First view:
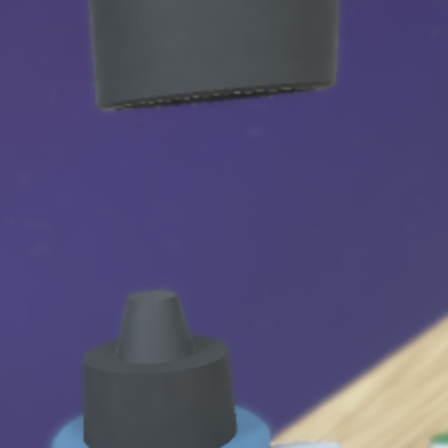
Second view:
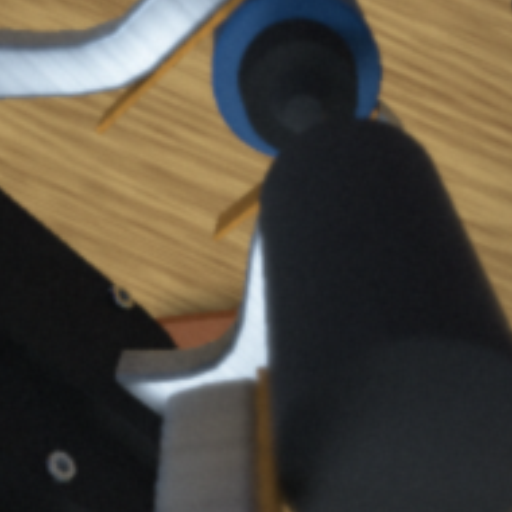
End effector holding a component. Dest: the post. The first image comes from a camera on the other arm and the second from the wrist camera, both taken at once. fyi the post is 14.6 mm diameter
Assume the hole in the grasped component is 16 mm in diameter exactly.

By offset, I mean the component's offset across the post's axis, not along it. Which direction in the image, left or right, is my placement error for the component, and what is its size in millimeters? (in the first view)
Right, 6 mm
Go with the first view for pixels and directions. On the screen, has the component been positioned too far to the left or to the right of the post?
It has been positioned too far to the right.
